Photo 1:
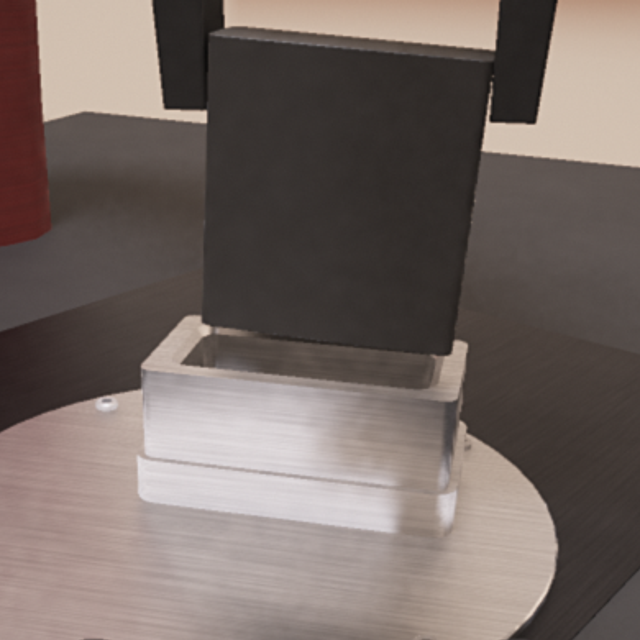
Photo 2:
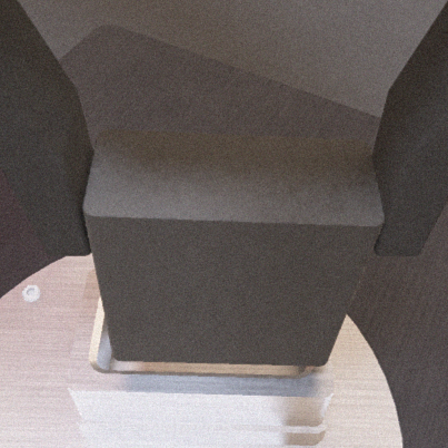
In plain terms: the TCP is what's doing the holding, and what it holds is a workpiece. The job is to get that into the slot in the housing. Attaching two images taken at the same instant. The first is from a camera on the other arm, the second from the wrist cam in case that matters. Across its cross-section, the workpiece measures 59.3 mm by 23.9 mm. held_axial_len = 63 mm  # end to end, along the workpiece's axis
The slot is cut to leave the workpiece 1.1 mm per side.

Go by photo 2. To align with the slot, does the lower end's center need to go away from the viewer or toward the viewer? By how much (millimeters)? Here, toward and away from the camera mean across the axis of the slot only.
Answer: Away, 4.1 mm
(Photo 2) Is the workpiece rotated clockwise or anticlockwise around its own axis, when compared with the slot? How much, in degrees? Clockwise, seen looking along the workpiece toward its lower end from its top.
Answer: Anticlockwise, 1°
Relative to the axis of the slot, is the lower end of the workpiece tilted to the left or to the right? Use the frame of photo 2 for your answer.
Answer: Left
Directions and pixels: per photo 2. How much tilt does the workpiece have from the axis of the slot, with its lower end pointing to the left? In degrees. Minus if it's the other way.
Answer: 2
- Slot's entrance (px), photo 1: (310, 354)
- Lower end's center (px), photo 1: (331, 324)
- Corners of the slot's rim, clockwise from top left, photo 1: (205, 325), (438, 348), (428, 387), (175, 361)
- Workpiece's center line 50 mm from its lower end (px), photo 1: (350, 107)
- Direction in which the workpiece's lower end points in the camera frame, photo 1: [-0.07, 0.88, 0.46]
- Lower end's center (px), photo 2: (221, 324)
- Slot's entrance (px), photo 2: (203, 328)
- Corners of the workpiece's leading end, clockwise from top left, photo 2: (121, 285), (320, 291), (329, 367), (111, 361)
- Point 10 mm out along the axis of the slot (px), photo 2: (202, 311)
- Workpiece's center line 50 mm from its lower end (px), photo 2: (231, 215)
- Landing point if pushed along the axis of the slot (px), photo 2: (221, 340)
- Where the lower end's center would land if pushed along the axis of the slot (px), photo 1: (329, 362)
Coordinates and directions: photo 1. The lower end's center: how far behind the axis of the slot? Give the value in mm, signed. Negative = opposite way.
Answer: -4.7
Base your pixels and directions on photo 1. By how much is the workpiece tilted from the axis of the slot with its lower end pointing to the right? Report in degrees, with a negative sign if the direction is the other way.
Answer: -2
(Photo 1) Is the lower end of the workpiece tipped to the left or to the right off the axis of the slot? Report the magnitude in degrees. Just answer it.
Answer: Left, 2°
